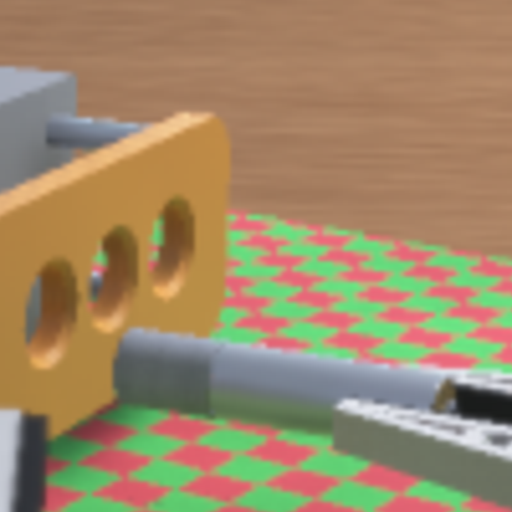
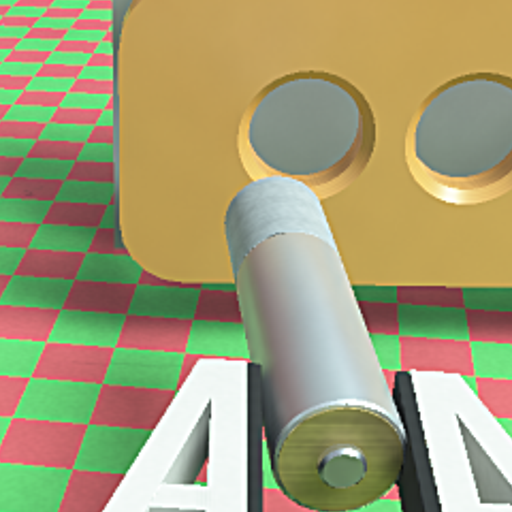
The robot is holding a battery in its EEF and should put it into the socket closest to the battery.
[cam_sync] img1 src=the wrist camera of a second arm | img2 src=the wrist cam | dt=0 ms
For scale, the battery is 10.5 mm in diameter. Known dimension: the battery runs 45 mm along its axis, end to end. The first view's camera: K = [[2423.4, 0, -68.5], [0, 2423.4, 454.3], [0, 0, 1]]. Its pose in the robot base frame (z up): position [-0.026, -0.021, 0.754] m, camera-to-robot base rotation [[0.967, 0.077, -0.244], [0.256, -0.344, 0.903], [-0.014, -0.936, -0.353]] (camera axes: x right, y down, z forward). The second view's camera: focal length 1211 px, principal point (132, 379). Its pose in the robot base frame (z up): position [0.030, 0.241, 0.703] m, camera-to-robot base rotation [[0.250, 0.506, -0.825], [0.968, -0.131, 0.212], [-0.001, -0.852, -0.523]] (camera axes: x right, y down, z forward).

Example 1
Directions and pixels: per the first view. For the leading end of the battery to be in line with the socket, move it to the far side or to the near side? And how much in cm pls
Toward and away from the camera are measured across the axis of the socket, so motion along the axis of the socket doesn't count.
far side, 0.27 cm
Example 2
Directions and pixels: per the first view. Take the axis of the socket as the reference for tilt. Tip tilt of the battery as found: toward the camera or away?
As found, the tip is tilted 3° toward the camera.
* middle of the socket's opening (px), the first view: (51, 313)
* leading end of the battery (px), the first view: (126, 365)
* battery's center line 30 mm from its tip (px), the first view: (338, 398)
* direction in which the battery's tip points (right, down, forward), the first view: [-0.88, -0.16, 0.45]
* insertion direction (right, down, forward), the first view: [-0.85, -0.17, 0.49]
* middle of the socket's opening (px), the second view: (306, 138)
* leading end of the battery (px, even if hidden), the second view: (273, 221)
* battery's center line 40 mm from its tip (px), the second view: (332, 431)
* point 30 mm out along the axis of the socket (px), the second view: (334, 251)
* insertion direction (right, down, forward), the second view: [0.03, -0.52, 0.85]
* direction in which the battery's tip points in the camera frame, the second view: [-0.02, -0.52, 0.85]
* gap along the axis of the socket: 1.39 cm
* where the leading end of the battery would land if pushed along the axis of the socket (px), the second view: (265, 171)
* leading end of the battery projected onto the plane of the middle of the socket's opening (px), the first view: (36, 350)
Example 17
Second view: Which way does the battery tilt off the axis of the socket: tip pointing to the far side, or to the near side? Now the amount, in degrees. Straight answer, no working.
near side, 1°
